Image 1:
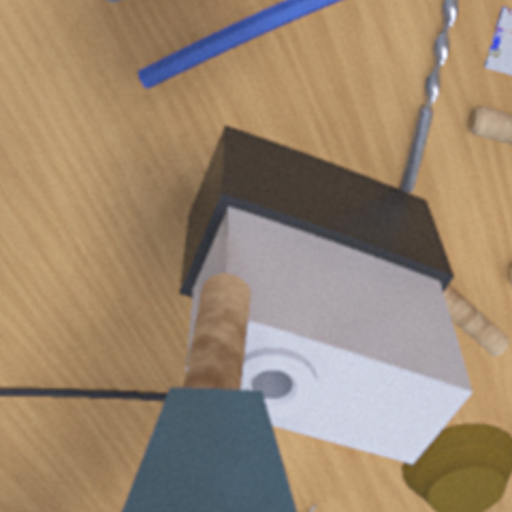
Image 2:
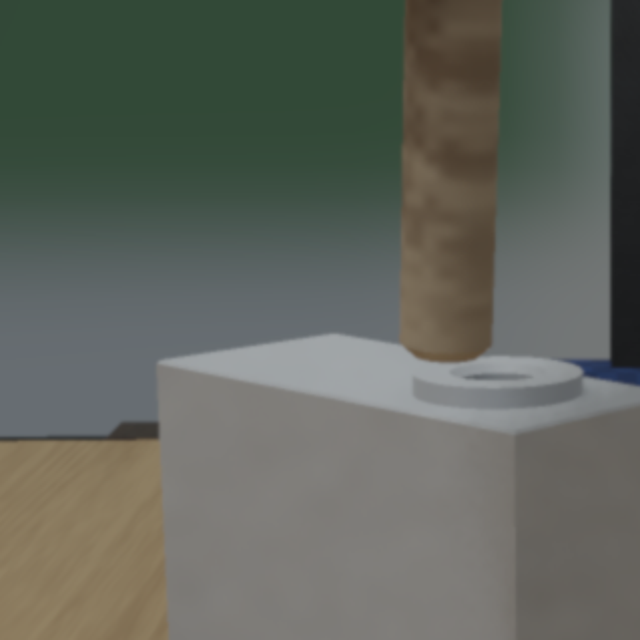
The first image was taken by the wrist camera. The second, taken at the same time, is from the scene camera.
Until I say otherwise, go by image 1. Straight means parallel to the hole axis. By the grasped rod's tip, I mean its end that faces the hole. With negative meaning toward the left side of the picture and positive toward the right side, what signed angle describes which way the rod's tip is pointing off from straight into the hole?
+3°
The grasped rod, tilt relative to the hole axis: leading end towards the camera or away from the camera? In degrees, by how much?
Away, 3°
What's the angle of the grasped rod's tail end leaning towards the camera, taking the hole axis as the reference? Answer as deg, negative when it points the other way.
3
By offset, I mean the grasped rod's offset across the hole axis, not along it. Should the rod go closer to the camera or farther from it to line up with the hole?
Farther
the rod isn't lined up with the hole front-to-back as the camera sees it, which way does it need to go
back, away from the camera
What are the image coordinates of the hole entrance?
(272, 388)
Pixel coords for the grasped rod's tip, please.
(226, 290)
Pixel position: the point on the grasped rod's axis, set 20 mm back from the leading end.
(218, 344)
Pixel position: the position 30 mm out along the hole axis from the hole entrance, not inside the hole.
(274, 472)
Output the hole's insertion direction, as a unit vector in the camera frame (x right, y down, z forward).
[0.06, -0.72, 0.69]
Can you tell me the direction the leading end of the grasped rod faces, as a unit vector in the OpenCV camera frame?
[0.12, -0.69, 0.72]
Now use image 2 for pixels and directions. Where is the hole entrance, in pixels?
(498, 371)
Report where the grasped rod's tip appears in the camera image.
(446, 355)
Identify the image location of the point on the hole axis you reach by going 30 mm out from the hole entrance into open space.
(496, 169)
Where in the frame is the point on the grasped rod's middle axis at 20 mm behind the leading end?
(449, 198)
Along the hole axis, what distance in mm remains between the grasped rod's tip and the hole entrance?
10.4 mm
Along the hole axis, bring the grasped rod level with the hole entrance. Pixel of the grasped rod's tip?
(447, 435)
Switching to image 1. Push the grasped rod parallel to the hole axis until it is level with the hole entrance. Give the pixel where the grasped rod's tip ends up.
(227, 263)
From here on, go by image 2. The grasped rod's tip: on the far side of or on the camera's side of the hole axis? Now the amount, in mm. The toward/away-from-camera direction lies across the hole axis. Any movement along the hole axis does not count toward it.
Camera's side, 43.0 mm
